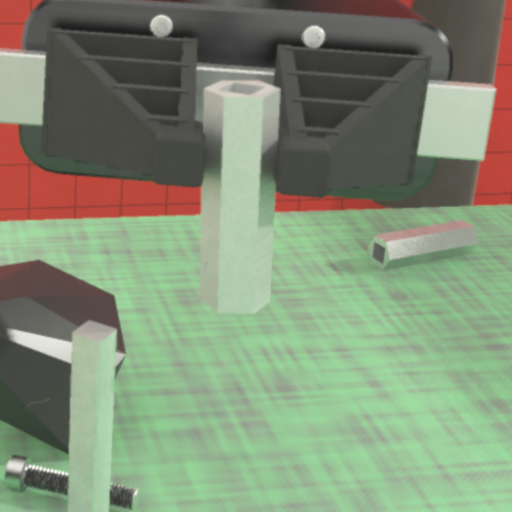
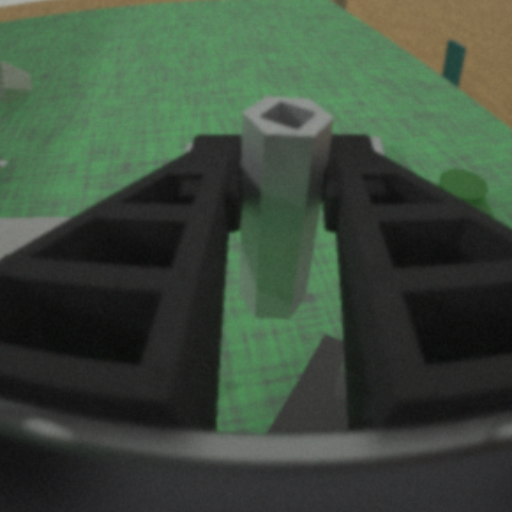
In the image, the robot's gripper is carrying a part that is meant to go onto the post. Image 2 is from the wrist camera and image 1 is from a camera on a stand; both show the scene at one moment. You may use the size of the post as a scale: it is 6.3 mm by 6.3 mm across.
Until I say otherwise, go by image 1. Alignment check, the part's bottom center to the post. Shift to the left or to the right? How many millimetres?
26.4 mm left
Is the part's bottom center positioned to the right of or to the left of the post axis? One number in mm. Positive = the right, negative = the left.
26.4
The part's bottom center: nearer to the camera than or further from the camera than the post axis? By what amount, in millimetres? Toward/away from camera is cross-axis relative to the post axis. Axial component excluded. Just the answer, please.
15.6 mm further
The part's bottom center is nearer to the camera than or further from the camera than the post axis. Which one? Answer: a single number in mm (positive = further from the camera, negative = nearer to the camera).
15.6
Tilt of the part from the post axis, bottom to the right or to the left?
right
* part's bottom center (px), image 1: (234, 301)
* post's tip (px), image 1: (94, 331)
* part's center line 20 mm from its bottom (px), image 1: (237, 206)
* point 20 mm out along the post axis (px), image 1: (98, 233)
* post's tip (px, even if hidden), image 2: (382, 249)
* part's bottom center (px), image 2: (272, 296)
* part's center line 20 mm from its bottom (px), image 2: (278, 228)
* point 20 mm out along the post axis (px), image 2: (397, 181)
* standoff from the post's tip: 0.4 mm
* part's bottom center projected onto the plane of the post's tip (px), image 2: (272, 298)
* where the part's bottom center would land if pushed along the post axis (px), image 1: (234, 303)
